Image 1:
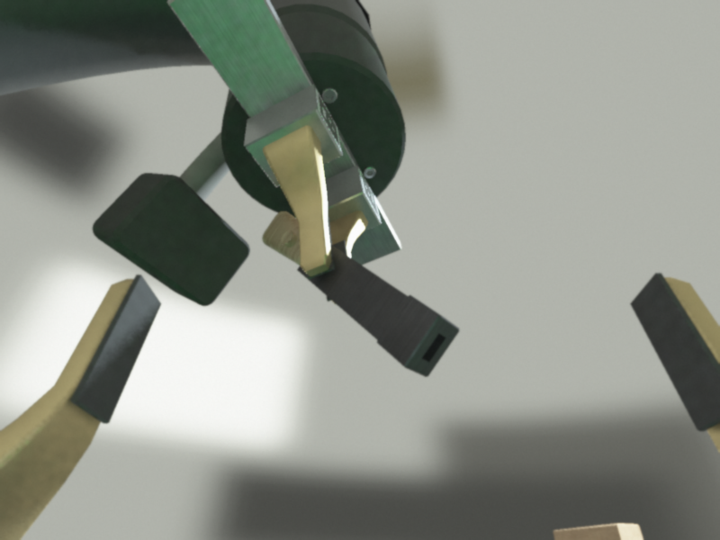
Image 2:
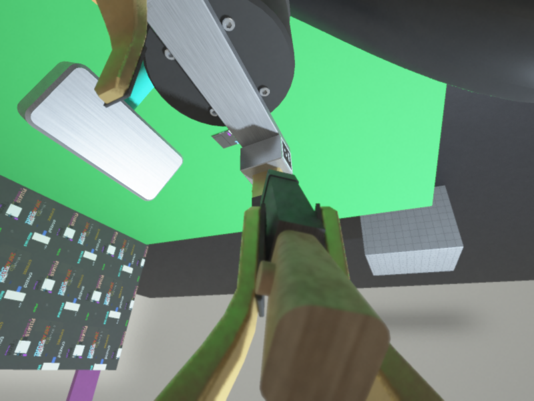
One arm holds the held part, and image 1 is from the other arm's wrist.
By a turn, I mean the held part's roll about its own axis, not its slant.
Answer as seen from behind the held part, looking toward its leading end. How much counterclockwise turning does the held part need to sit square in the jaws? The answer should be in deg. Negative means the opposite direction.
14
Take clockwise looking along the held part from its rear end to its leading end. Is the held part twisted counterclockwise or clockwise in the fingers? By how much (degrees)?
14 degrees clockwise
